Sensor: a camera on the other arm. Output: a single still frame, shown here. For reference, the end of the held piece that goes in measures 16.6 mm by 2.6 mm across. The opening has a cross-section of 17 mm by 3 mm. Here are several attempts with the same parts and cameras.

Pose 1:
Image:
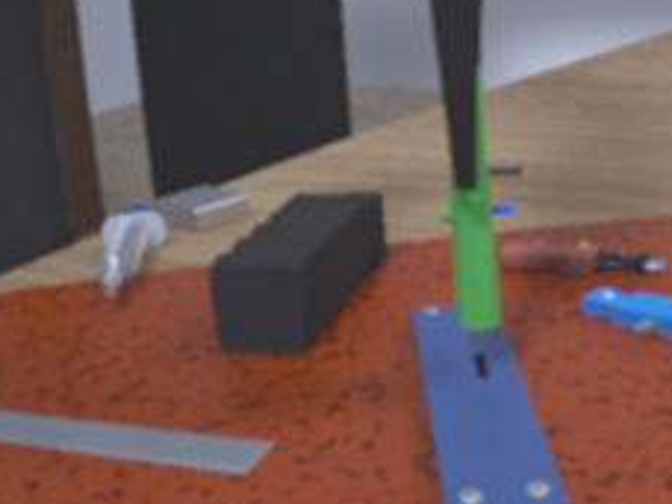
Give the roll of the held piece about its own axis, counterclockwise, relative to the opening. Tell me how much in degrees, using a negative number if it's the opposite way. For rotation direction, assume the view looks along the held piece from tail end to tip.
0

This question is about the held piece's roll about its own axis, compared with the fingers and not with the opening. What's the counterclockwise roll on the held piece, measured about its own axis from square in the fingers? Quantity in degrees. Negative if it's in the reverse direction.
9

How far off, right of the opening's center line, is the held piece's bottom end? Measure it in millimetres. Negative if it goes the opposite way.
0

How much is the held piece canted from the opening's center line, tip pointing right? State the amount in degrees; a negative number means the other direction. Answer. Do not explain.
0

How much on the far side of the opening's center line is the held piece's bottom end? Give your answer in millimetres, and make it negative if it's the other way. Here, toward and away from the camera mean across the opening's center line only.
0

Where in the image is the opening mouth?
(480, 365)

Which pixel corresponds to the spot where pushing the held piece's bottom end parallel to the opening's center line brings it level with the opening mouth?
(480, 365)

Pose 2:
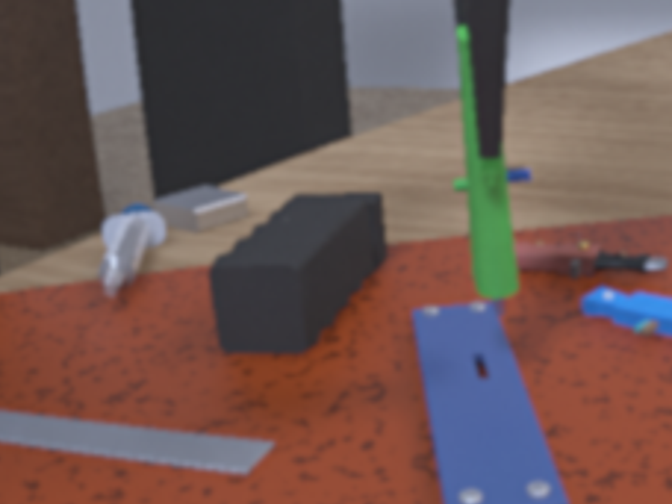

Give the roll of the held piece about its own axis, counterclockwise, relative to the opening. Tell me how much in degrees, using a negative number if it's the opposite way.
0

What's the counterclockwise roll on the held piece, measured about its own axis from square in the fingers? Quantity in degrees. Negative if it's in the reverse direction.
0

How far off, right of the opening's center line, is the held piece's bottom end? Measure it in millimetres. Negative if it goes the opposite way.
5

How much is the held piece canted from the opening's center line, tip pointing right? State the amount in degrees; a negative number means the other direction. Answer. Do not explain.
2

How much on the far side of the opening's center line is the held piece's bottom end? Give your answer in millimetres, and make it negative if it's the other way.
1

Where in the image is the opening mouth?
(480, 365)

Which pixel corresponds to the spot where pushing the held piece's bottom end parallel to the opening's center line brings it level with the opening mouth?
(500, 363)

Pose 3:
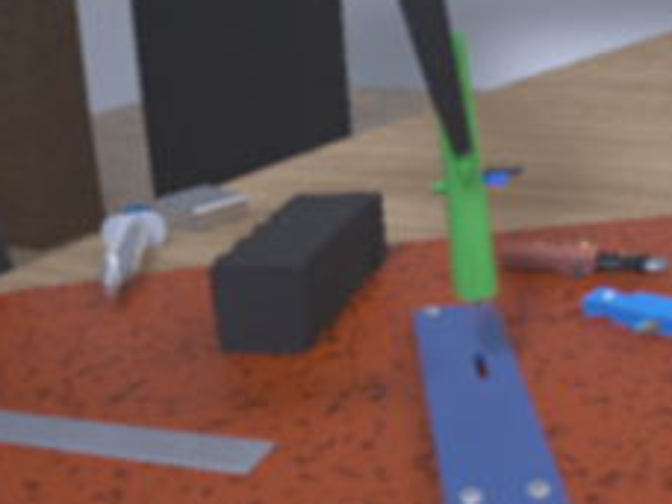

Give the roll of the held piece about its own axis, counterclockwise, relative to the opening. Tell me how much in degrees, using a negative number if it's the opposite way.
0

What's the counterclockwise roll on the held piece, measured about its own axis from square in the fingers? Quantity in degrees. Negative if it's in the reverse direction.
0

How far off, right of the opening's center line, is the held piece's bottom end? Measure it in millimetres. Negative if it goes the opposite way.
0

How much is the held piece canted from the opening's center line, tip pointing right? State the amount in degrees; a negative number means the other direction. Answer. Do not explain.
3

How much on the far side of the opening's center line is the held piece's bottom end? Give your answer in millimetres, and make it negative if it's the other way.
2

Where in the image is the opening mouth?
(480, 365)

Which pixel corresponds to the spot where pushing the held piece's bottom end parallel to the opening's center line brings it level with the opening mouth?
(480, 363)

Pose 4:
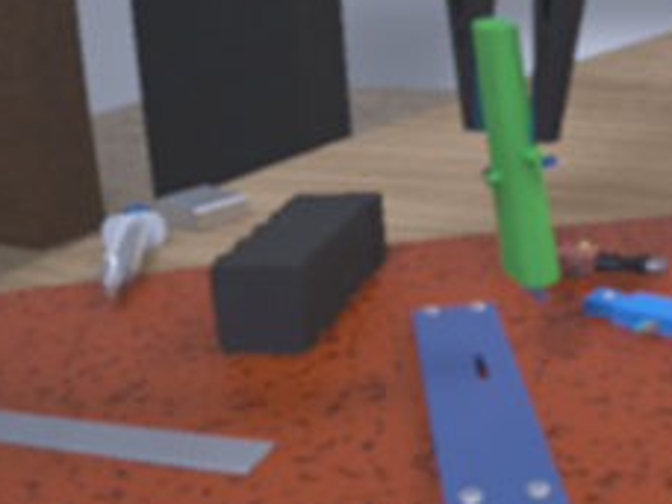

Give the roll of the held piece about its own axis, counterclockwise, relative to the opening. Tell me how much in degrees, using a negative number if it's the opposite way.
17

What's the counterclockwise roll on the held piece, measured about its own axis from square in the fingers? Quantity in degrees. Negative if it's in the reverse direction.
-25

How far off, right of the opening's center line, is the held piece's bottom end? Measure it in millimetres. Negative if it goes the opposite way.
15

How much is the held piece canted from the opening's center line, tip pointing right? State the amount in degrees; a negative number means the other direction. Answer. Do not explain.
5

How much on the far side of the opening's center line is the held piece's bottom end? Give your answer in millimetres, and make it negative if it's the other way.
3

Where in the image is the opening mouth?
(480, 365)

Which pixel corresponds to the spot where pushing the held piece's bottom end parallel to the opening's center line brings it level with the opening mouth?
(536, 359)

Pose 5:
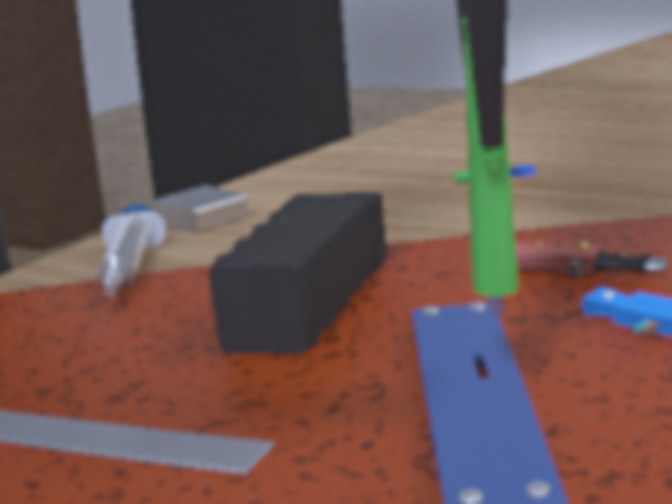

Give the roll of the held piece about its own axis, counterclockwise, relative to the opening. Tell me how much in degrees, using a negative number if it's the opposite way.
-1

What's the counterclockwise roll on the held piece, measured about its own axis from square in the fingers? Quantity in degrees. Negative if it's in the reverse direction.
0

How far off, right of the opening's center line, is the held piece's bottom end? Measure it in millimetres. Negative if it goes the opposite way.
5

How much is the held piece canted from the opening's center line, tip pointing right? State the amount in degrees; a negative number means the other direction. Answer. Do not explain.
0

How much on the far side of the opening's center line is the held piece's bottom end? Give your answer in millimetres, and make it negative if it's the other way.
-9

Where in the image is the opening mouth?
(480, 365)

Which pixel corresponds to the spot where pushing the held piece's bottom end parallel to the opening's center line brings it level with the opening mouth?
(499, 378)

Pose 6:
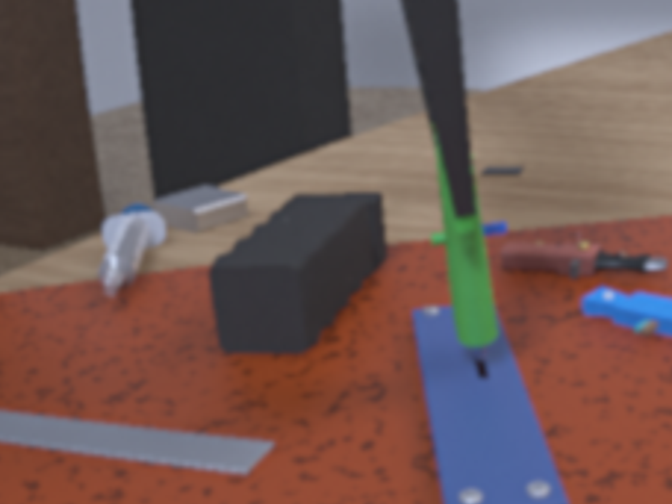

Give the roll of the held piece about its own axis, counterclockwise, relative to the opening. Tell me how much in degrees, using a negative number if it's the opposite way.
0

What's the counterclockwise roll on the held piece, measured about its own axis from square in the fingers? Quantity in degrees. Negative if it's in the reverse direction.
-1

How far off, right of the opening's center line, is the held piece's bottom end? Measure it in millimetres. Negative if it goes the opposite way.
-1

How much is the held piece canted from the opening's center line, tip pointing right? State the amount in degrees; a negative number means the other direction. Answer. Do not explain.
3

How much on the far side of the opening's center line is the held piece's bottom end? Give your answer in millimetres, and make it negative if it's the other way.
5

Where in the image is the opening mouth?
(480, 365)

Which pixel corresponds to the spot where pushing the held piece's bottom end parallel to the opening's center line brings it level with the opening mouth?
(478, 359)

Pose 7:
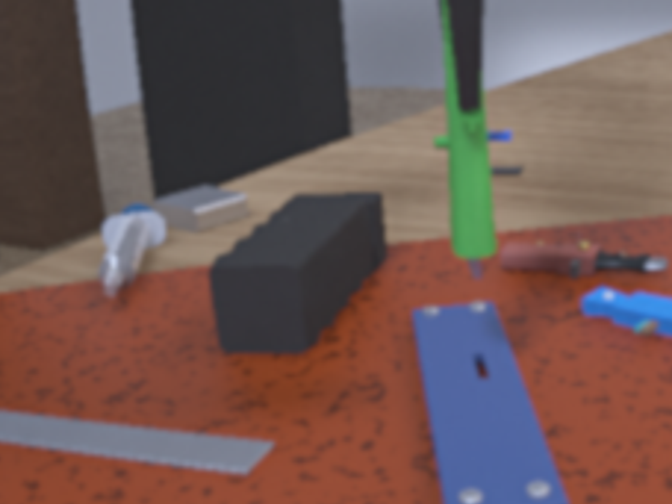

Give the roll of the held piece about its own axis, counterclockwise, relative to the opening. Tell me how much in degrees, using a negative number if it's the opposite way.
0

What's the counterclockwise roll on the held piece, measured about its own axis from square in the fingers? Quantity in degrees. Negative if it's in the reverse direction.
0

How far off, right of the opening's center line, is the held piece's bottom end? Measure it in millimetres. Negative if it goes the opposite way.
0

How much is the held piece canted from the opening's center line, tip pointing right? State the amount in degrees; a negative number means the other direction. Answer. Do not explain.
0

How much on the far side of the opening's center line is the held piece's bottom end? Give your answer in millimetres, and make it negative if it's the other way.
0

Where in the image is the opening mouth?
(480, 365)

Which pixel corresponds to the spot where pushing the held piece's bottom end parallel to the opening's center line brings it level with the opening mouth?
(480, 365)

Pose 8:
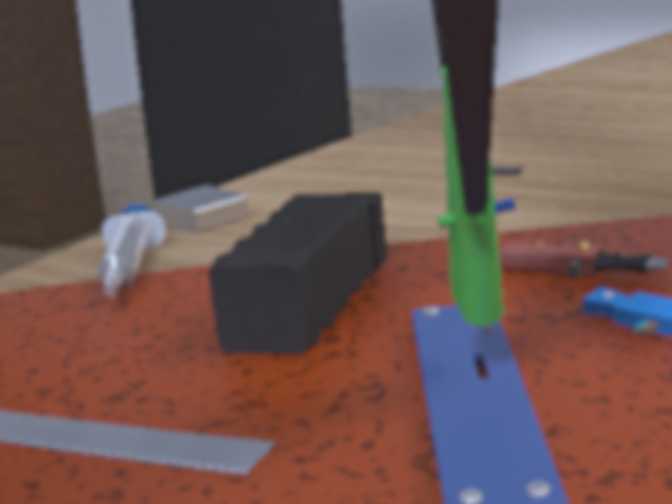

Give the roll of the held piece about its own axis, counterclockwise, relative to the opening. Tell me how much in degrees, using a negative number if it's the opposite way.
11

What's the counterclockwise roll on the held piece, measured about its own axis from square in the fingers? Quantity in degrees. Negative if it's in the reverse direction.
11

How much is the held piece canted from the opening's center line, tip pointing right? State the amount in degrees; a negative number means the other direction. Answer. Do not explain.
0

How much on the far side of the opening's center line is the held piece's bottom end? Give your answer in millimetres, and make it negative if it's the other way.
0

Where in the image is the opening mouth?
(480, 365)

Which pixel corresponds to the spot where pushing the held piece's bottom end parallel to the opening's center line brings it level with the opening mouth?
(480, 365)
